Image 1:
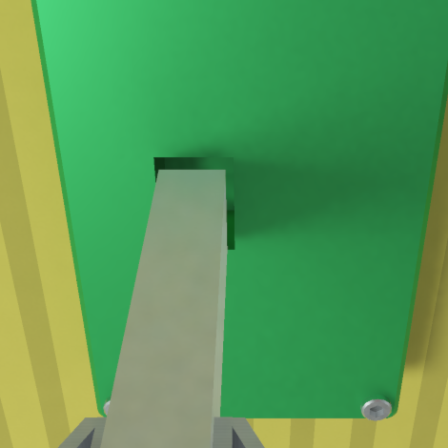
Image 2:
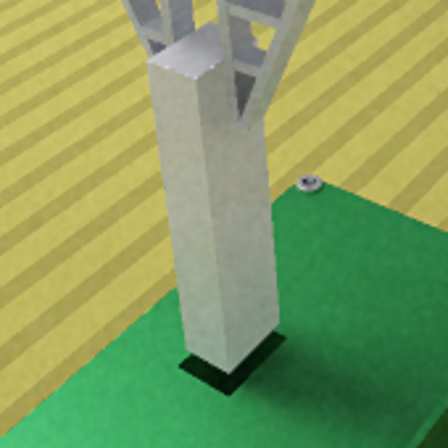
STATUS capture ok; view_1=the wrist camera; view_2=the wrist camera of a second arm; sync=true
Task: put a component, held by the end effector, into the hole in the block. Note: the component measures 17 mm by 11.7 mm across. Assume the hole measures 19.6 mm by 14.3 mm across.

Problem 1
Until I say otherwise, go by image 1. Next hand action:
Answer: It's lined up and straight, so slide it straight in.
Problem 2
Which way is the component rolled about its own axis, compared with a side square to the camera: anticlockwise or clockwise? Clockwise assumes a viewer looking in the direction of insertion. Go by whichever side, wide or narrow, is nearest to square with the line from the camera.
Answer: anticlockwise
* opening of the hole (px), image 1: (195, 205)
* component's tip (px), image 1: (194, 211)
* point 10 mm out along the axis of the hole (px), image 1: (192, 233)
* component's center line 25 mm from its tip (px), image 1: (184, 291)
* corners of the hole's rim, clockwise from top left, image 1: (153, 157), (233, 157), (234, 249), (161, 249)
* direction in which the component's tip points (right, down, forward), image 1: [0.00, -0.59, 0.81]
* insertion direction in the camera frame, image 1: [0.00, -0.59, 0.81]
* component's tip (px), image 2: (233, 336)
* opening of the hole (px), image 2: (232, 351)
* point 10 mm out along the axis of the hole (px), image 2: (228, 317)
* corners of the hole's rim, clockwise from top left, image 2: (176, 366), (236, 310), (287, 337), (229, 397)
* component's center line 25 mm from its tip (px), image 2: (223, 245)
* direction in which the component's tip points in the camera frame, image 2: [0.05, 0.87, 0.48]
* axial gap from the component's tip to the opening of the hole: 4 mm
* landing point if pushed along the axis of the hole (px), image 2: (235, 349)
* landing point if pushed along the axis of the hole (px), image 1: (195, 201)
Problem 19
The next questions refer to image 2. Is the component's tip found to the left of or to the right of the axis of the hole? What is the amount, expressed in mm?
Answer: right, 1 mm
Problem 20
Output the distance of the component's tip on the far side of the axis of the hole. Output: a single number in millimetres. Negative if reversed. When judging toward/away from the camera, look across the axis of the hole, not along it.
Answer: 1
